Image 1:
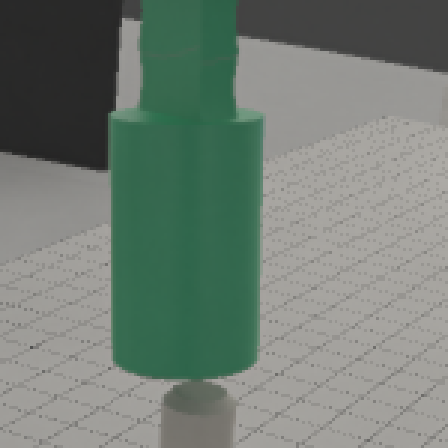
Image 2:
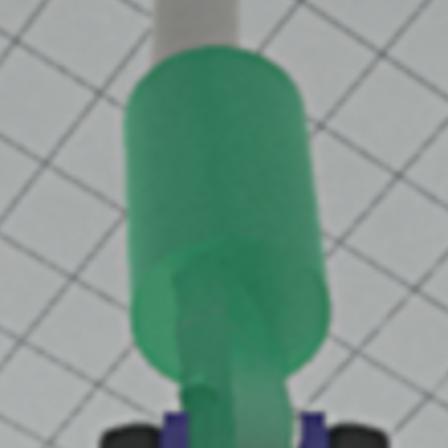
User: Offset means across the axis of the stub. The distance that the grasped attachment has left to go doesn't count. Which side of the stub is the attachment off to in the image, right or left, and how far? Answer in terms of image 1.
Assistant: Left, 1.7 mm

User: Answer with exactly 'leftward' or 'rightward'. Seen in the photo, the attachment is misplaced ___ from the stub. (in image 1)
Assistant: leftward

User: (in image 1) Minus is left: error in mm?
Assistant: -1.7 mm

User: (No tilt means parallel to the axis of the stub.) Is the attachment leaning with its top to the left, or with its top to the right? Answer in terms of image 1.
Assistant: Top to the left

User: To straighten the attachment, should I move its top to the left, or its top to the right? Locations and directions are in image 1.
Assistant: Top to the right

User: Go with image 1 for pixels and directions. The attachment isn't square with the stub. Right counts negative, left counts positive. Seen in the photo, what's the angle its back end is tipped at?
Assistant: 4°

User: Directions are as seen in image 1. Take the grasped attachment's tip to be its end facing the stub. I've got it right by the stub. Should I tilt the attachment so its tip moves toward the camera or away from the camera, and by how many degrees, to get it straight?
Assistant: Tip away from the camera, 4°
